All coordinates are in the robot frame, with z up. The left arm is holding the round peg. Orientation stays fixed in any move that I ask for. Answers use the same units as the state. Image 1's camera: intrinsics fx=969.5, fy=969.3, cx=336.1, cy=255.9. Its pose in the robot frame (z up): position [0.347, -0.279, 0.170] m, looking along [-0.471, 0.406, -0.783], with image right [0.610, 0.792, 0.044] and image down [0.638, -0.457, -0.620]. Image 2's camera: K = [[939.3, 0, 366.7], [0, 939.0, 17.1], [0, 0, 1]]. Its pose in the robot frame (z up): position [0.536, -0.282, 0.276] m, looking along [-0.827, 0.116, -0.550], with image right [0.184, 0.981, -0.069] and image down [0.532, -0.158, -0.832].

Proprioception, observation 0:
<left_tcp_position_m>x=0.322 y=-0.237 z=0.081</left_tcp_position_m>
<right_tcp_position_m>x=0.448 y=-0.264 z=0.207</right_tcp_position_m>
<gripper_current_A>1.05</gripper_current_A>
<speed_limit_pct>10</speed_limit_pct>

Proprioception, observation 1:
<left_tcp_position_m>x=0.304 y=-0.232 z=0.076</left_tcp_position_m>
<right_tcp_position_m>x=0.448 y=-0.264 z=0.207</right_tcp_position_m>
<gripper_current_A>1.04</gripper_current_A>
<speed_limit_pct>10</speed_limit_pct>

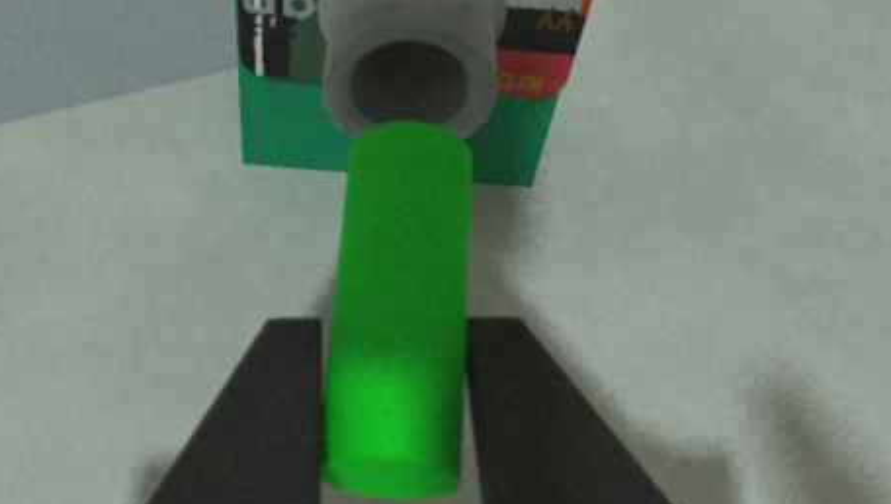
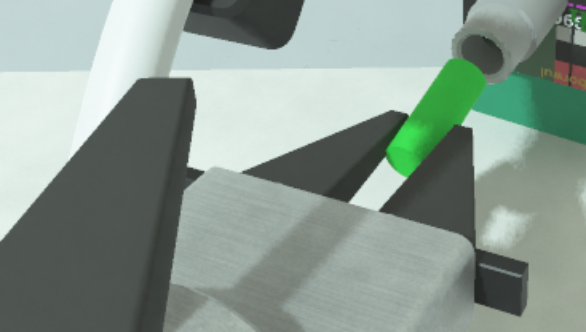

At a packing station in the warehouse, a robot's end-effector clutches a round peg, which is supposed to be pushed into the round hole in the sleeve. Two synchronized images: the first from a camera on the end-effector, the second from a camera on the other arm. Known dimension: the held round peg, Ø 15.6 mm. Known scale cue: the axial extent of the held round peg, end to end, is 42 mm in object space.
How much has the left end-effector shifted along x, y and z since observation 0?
x=-0.018 y=0.005 z=-0.005
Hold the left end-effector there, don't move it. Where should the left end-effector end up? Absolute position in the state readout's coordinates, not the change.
x=0.304 y=-0.232 z=0.076
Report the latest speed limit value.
10%
